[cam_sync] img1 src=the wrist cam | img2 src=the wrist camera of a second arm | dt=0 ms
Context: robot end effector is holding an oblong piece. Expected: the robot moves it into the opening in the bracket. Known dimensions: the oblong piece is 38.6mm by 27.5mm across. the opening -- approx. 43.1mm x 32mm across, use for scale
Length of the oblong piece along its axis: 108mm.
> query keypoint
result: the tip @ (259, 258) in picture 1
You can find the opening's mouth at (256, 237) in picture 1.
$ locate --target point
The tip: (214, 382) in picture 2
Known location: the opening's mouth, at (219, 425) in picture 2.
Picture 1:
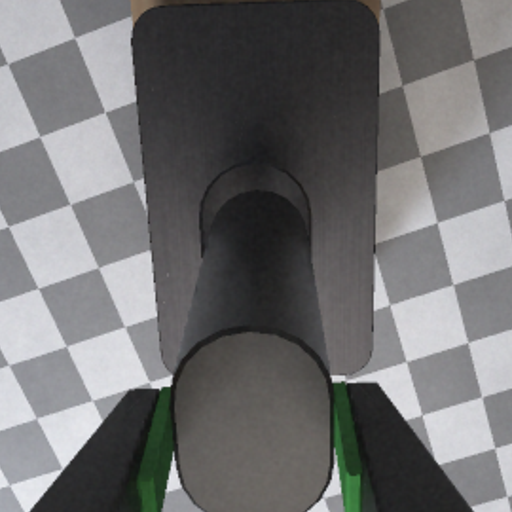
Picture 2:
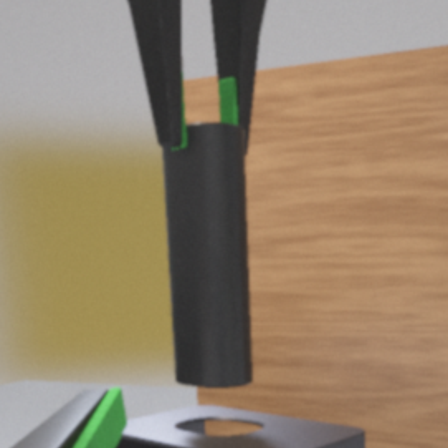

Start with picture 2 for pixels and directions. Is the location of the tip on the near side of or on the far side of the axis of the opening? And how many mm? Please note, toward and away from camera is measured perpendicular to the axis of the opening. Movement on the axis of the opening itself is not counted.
Near side, 0.2 mm
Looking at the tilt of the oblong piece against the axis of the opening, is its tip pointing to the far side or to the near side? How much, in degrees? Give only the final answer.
Far side, 0.2 degrees
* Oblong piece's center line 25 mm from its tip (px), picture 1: (258, 285)
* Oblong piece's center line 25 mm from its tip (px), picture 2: (211, 327)
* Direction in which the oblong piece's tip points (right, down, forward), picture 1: [0.00, -0.44, 0.90]
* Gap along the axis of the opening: 20.2 mm
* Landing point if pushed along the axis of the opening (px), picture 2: (216, 425)
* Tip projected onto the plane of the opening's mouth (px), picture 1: (260, 240)
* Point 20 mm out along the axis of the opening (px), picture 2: (217, 382)
